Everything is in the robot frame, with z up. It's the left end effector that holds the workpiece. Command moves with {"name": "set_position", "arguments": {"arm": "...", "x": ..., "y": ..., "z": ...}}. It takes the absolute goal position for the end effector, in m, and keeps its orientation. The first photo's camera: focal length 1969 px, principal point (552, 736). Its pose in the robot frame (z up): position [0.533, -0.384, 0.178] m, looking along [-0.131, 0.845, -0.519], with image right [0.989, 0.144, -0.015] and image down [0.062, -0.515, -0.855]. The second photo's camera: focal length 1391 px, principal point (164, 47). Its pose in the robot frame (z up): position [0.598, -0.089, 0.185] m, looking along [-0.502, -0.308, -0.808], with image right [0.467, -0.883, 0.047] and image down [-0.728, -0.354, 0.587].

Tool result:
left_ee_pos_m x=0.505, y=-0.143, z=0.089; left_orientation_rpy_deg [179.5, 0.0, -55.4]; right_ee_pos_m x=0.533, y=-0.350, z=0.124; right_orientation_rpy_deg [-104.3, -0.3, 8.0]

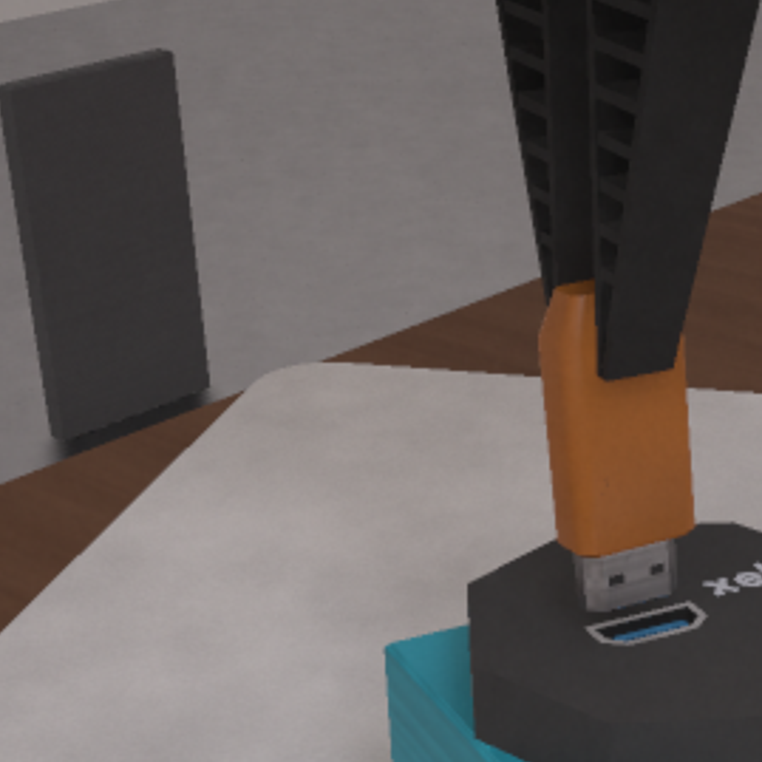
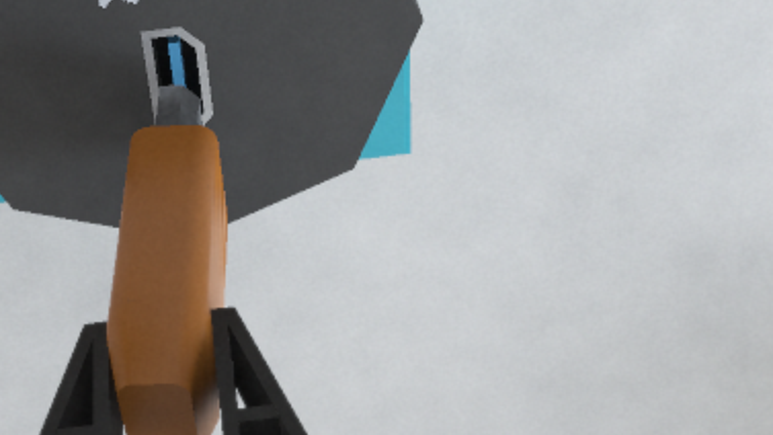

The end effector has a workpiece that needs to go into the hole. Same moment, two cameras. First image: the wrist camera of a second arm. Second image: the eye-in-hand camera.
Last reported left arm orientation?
[179.5, 0.0, -55.4]

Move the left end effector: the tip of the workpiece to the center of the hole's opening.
{"name": "set_position", "arguments": {"arm": "left", "x": 0.507, "y": -0.141, "z": 0.084}}

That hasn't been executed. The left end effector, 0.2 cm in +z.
{"name": "set_position", "arguments": {"arm": "left", "x": 0.505, "y": -0.143, "z": 0.091}}
